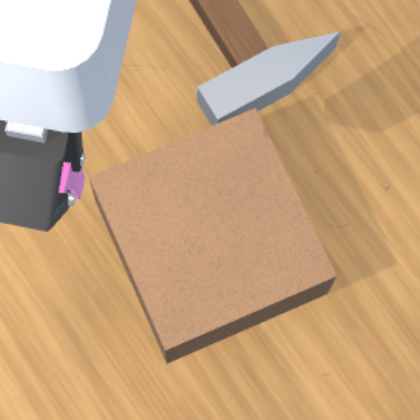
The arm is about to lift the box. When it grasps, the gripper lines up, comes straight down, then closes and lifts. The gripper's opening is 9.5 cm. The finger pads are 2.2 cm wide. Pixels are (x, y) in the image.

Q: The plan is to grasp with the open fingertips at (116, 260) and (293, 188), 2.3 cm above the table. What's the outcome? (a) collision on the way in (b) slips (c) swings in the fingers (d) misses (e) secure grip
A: e
